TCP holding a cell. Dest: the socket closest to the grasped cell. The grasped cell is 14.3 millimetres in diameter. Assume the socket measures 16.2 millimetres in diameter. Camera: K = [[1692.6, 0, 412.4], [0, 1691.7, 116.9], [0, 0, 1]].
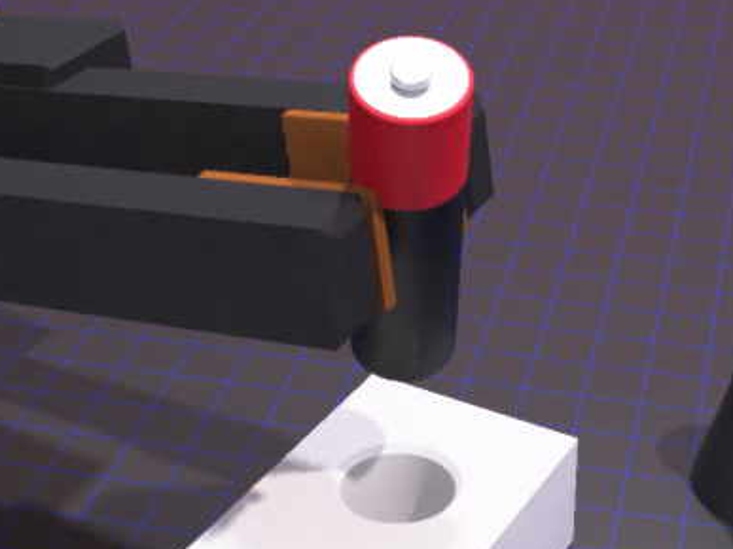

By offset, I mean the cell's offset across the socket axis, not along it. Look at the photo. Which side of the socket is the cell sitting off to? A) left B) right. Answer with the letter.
B

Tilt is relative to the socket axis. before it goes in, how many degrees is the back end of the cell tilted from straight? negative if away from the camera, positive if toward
+21.2°

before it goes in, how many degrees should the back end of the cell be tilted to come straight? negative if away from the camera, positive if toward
-21.2°

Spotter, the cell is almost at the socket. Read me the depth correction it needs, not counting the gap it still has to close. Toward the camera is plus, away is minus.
+4 mm
